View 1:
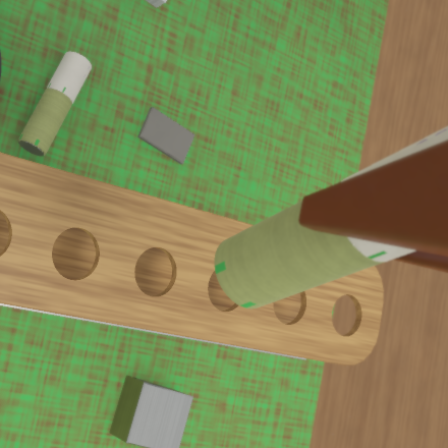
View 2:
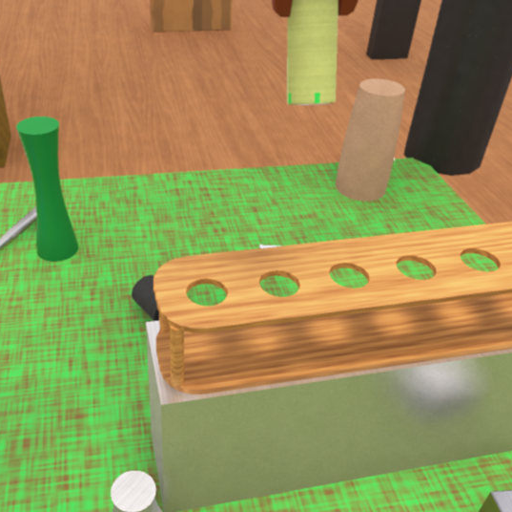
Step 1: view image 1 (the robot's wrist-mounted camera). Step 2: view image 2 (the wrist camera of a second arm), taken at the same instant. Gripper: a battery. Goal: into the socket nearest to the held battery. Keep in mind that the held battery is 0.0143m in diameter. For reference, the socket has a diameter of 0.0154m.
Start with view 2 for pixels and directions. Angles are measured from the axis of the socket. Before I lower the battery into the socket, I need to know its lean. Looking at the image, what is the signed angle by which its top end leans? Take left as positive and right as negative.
7°
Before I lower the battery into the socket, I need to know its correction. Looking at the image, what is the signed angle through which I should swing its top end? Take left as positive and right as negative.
-7°
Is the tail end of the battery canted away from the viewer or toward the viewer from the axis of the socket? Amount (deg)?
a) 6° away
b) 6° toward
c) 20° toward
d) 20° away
d
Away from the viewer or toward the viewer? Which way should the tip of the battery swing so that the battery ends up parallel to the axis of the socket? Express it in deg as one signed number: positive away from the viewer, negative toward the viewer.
20
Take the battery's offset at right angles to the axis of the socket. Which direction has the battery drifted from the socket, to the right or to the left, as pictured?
It has drifted to the right.
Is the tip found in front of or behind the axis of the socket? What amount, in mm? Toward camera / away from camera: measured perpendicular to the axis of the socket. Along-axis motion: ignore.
0.6 mm in front
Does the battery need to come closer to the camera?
No.
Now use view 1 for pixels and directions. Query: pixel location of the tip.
(242, 273)
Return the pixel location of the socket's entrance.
(76, 253)
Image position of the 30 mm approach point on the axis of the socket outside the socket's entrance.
(127, 257)
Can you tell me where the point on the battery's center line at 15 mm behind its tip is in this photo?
(301, 247)
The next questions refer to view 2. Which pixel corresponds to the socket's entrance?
(279, 283)
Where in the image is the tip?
(311, 103)
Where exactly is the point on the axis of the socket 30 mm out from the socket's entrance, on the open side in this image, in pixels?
(288, 217)
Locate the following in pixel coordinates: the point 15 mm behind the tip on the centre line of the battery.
(311, 50)
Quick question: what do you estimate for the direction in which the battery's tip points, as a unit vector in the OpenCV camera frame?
[0.04, 0.95, 0.30]
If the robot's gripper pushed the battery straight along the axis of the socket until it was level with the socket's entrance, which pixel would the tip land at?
(284, 285)
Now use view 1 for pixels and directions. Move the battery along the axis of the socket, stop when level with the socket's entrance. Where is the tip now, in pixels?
(80, 259)
